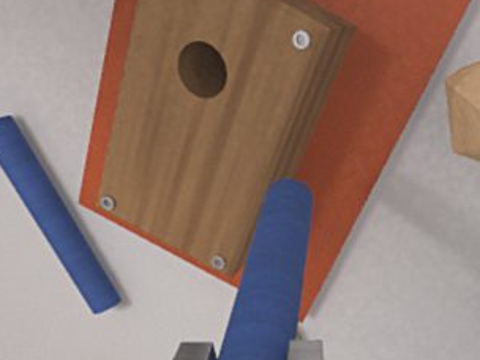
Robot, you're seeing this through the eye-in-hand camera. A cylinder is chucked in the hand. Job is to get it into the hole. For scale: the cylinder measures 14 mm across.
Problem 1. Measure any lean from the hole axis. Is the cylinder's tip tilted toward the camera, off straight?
No.

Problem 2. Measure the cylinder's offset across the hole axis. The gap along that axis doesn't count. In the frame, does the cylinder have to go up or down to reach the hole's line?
It has to go up in the frame.

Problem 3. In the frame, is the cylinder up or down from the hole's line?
It's down from the line in the frame.

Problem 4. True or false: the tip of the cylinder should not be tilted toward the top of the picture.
True

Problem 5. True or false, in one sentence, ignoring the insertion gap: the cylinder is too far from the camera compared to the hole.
False, it is not too far from the camera.

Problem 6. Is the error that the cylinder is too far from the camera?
No
